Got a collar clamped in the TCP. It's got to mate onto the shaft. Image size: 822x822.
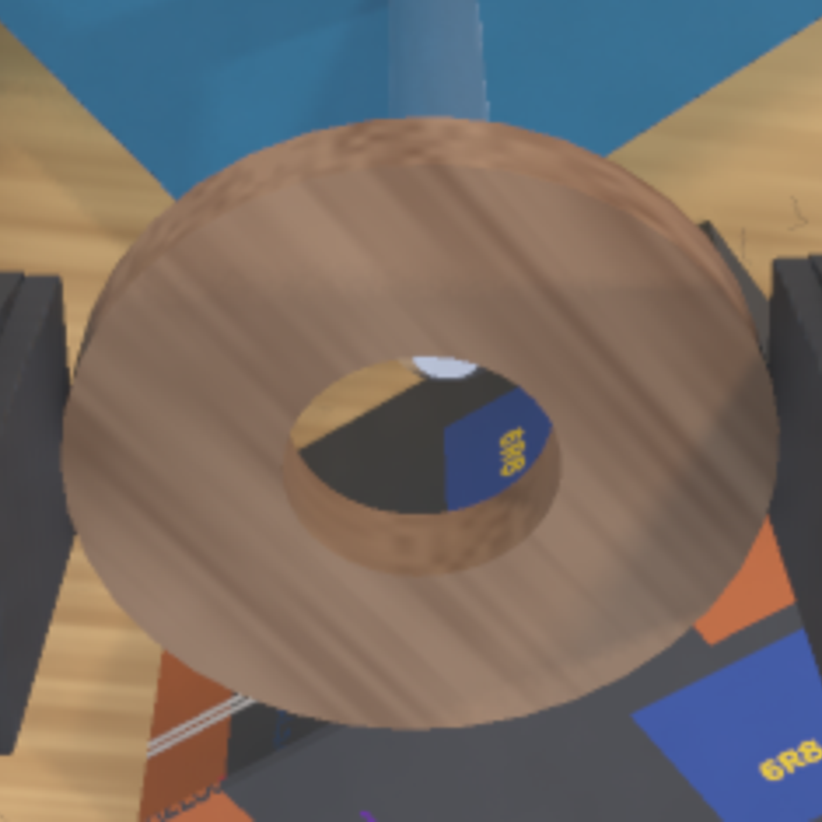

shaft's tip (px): [448, 347]
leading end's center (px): [420, 411]
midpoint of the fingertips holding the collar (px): [420, 387]
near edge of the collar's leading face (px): [410, 114]
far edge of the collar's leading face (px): [429, 663]
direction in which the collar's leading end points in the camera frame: [-0.04, -0.44, 0.90]
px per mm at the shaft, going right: 17.7
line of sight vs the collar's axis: 39°
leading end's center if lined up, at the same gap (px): [449, 370]
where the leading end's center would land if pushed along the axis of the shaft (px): [420, 387]
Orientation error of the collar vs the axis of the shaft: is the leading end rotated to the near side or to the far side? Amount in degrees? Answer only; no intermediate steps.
0°
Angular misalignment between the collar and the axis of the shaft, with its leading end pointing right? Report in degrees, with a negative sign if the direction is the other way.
0
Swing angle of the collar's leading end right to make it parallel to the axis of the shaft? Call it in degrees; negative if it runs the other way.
0
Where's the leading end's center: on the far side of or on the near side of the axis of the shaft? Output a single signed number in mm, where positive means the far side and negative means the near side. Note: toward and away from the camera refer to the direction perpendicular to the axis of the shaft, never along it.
+2.8
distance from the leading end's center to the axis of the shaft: 3.2 mm
